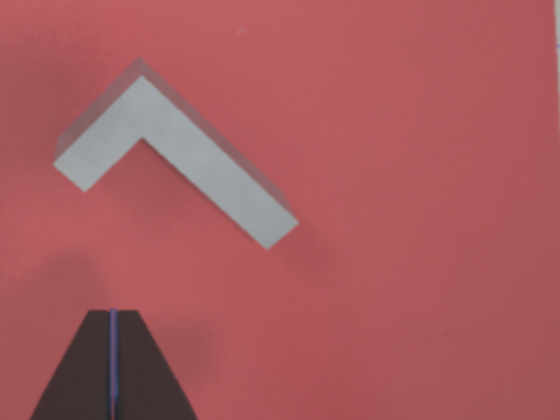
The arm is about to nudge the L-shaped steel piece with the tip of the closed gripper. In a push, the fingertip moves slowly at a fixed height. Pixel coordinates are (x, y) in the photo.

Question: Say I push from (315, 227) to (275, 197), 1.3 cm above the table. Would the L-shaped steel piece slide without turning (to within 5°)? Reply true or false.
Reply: true
